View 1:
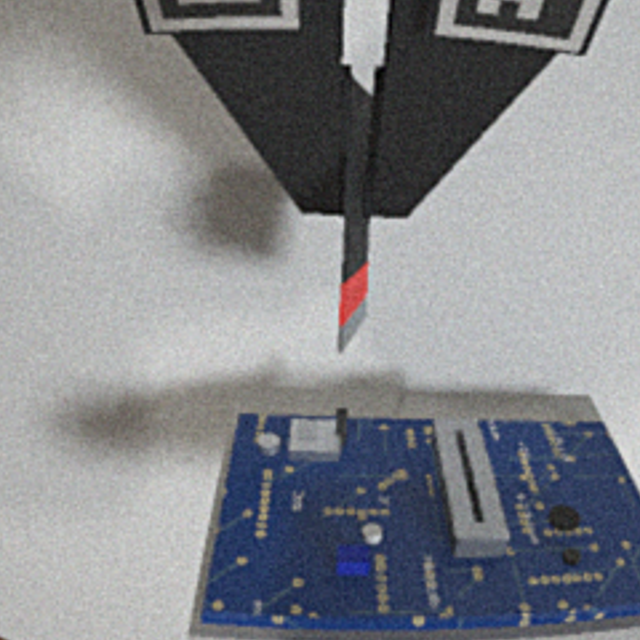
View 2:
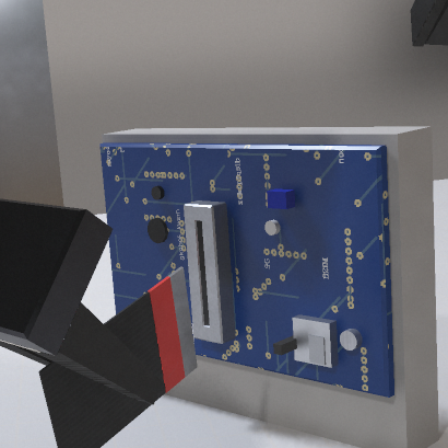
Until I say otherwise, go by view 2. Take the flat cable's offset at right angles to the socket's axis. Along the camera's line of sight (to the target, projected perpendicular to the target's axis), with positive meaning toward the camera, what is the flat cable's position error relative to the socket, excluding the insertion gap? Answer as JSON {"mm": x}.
{"mm": 22.5}

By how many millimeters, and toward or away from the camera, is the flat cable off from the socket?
22.5 mm toward the camera.

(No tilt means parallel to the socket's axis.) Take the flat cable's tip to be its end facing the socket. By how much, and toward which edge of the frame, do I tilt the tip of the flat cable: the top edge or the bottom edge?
15° toward the bottom edge

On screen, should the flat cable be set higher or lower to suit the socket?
higher

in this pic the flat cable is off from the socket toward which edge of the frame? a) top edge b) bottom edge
b

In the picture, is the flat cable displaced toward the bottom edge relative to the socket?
Yes

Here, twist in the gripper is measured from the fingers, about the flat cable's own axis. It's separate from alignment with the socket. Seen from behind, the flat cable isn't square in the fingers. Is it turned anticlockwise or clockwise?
clockwise

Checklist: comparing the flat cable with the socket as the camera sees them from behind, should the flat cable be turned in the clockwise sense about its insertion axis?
No

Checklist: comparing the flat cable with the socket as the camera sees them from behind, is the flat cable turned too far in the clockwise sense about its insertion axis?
Yes

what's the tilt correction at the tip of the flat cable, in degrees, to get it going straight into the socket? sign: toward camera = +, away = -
-6°
